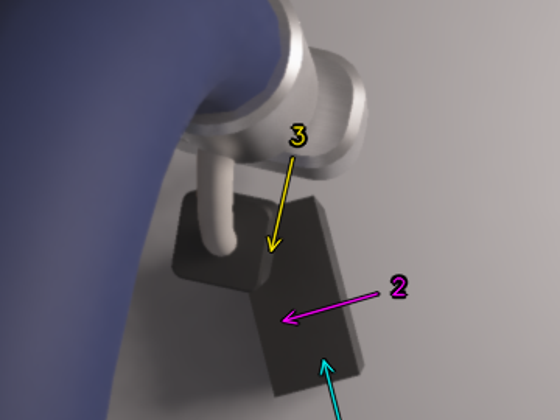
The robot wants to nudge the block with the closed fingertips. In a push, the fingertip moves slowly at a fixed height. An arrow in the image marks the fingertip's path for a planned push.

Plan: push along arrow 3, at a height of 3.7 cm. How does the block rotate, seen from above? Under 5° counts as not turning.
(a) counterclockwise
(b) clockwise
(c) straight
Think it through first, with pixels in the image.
The push goes from (292, 157) to (271, 250).
In the image, it goes mostly down.
The center of mass is at (301, 295).
The push's line passes left of the center of mass.
Pushing down, left of the center of mass, turns it counterclockwise.
Answer: a
